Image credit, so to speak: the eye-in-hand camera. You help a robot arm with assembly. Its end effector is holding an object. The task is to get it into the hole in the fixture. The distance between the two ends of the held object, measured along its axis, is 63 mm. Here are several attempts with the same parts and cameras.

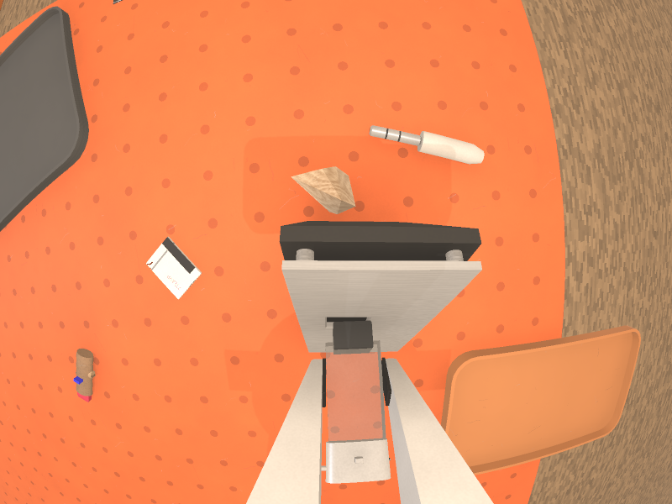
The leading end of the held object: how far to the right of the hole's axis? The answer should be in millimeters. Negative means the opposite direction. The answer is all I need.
1.6

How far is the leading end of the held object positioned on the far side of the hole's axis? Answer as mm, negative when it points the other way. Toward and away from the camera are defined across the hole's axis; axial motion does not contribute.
2.8

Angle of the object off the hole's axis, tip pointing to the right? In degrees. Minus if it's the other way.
-2

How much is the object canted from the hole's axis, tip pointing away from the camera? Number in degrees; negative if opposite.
0

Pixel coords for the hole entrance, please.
(347, 323)

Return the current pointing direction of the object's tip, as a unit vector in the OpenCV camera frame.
[-0.04, -0.90, 0.43]

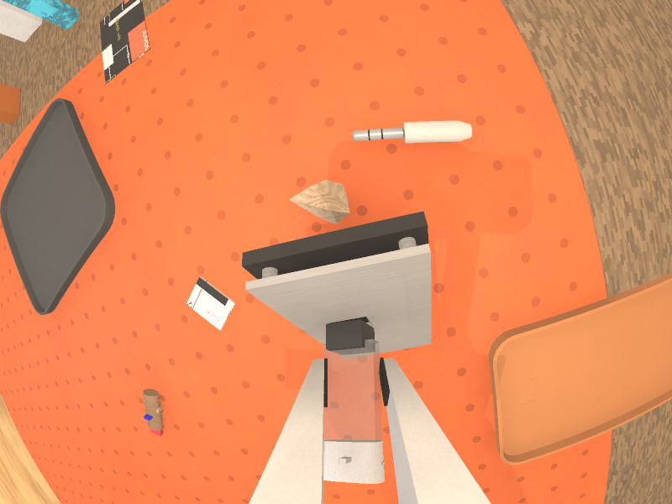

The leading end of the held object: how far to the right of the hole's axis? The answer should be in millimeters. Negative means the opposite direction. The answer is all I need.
0.4

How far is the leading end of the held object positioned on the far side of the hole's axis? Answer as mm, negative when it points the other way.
-3.2

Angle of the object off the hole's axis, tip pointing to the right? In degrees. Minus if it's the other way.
5

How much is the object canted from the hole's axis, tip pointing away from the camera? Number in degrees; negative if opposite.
-1

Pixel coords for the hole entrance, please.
(349, 325)

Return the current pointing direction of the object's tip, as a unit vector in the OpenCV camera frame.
[0.00, -0.90, 0.44]

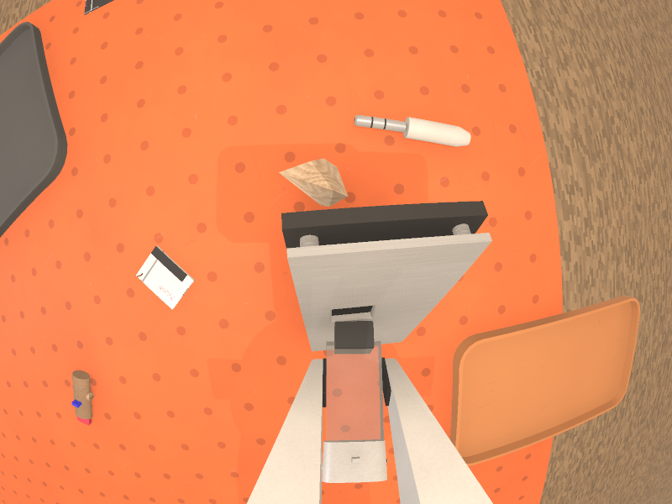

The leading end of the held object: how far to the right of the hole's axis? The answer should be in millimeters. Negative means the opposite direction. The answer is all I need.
-0.6

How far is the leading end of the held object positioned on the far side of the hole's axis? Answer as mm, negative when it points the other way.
8.6

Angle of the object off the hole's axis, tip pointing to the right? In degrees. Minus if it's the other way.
6

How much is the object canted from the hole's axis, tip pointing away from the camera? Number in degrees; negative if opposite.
1

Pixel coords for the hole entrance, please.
(352, 314)

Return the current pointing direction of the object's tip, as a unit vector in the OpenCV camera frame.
[0.00, -0.90, 0.44]

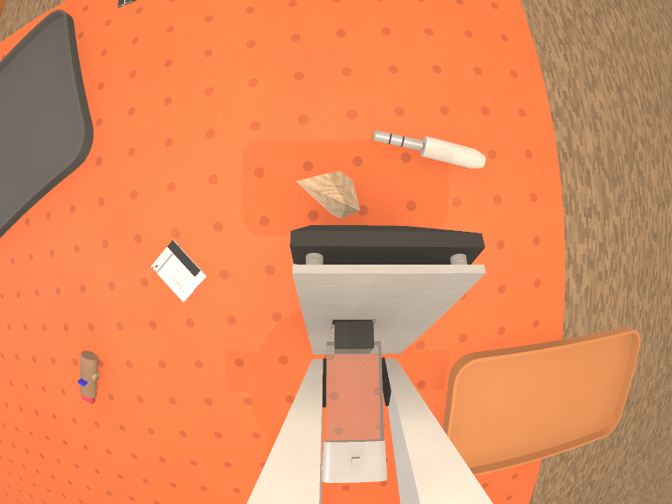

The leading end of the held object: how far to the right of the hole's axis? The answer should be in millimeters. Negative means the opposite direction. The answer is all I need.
0.0

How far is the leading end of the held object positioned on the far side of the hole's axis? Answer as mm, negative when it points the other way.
0.0

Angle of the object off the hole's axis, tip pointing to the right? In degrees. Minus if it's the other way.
0

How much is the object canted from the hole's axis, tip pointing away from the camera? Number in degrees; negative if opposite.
0

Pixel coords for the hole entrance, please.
(352, 325)

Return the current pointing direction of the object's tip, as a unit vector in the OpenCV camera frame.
[0.00, -0.90, 0.44]

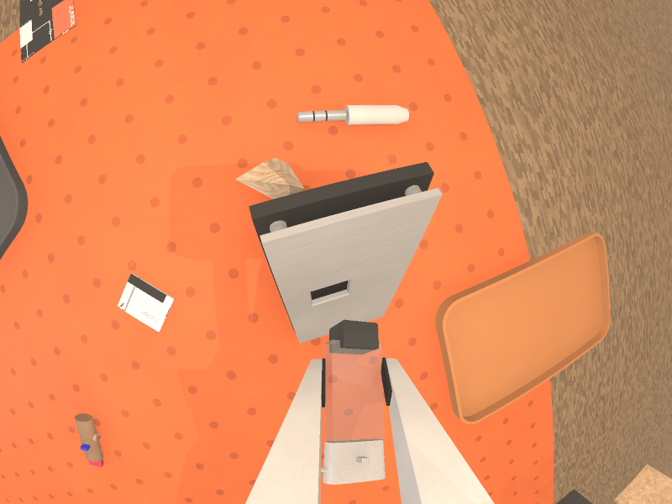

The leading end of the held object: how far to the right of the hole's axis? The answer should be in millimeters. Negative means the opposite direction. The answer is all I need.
4.0

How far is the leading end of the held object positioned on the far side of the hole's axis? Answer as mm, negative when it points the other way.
4.8

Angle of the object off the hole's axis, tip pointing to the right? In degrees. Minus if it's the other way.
18

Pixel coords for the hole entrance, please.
(330, 293)

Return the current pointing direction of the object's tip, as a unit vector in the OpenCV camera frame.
[0.00, -0.90, 0.44]
